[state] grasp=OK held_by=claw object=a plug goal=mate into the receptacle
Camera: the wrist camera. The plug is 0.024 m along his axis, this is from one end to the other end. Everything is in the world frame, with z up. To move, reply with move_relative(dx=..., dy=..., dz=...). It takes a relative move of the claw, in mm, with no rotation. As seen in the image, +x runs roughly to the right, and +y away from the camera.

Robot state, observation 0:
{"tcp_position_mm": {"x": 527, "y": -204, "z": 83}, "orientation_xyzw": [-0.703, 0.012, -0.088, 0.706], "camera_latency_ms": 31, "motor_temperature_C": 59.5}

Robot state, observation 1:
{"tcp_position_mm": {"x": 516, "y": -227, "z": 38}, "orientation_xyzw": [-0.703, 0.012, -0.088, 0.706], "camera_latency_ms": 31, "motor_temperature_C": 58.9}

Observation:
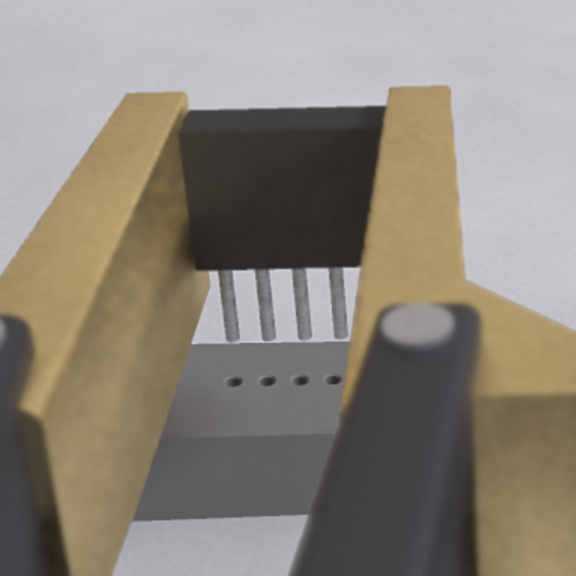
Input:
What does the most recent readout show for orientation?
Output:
[-0.703, 0.012, -0.088, 0.706]
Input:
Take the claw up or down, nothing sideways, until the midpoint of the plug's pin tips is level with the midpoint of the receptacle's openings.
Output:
move_relative(dx=0, dy=0, dz=-13)
